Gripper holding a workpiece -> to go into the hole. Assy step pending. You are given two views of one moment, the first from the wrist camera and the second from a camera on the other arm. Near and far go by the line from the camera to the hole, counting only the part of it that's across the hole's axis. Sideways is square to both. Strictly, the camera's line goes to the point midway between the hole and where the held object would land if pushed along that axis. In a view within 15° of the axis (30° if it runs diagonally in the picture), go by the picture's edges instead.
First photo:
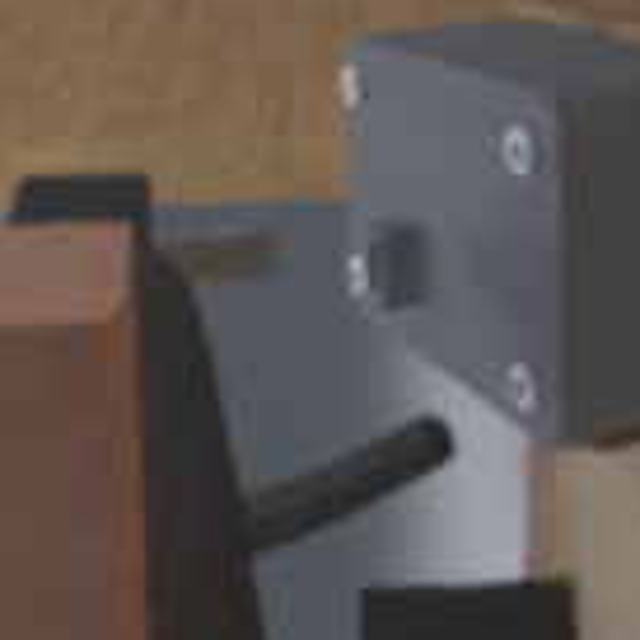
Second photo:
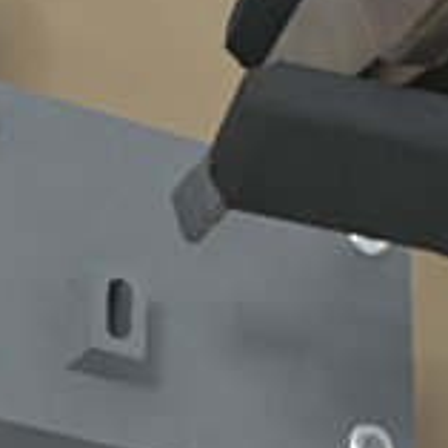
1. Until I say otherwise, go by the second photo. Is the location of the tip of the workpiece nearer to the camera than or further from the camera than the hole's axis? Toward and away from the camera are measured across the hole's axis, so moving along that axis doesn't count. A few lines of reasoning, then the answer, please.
The second photo: tip at (185, 217), hole at (119, 308)
The first photo: tip at (273, 252), hole at (373, 267)
Let g be the gap along the axis, d the offset away from the second photo's camera, and s the offset downward in the second photo
s ≈ -1.9 mm
In the second photo it looks 9.0 mm out along the axis: 0.61 g + 0.79 d + 0.01 s = 9.0
In the first photo it looks 10.2 mm out along the axis: 0.94 g - 0.29 d - 0.19 s = 10.2
Solving: g = 11.3 mm, d = 2.7 mm
Final answer: further
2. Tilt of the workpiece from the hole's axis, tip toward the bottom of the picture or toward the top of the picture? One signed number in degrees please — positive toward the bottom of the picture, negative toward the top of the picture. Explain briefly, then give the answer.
Tip at (185, 217)
20 mm back along its center line: (313, 80)
If it were straight, that would be at (318, 91)
The difference has a component of 11.9 px toward the top of the picture
At about 13.63 px/mm, that's 11.9 / 13.63 = 0.9 mm
Its tail end leans asin(0.9 / 20) = 3° that way, so its tip points toward the bottom of the picture
Final answer: 3
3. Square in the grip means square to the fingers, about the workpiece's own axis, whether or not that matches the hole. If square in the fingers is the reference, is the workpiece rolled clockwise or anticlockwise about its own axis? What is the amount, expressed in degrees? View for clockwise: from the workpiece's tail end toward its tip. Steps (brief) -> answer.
Across its tip, its midline runs from (176, 189) to (193, 244)
Square in the fingers, that would run from (188, 191) to (182, 242)
So it's rolled about 24° anticlockwise
Final answer: 24° anticlockwise
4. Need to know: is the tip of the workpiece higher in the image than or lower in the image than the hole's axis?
higher
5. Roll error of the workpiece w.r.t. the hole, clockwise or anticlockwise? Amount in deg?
18° anticlockwise
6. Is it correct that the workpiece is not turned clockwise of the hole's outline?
Yes
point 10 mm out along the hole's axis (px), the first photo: (286, 280)
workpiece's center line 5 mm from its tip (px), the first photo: (228, 256)
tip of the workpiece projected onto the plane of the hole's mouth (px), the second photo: (122, 275)
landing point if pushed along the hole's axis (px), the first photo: (372, 238)
